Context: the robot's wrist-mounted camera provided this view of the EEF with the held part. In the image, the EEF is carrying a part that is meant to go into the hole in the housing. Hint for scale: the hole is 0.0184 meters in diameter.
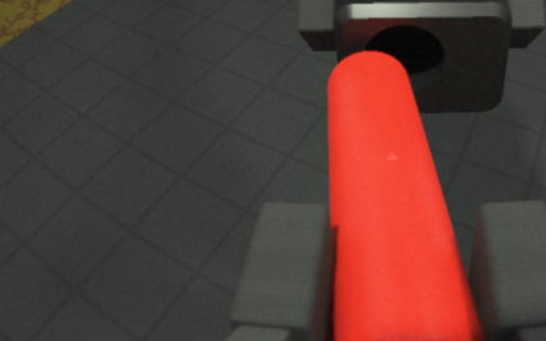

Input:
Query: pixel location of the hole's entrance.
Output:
[404, 60]
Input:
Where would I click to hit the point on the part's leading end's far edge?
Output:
[368, 121]
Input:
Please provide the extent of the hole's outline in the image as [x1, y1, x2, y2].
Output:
[363, 24, 444, 92]
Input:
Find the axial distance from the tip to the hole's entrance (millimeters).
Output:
4.4 mm
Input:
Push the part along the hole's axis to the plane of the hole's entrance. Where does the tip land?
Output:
[369, 76]
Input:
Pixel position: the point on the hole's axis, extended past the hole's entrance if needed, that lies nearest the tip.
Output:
[404, 71]
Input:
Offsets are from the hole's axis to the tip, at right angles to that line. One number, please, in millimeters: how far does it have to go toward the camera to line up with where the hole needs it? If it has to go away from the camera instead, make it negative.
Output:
+4.8 mm
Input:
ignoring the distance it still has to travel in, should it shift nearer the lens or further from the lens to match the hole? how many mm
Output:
nearer the lens, 4.8 mm
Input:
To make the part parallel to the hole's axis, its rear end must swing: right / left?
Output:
left
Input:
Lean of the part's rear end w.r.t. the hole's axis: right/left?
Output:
right
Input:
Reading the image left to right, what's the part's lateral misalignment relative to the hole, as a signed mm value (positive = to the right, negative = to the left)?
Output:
-7.6 mm
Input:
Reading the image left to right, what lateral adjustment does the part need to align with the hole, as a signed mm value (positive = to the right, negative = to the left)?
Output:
+7.6 mm
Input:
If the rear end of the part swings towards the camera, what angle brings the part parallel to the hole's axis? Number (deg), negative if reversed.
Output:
-7
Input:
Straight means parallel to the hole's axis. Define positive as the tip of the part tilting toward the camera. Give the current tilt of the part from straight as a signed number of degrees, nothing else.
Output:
-7
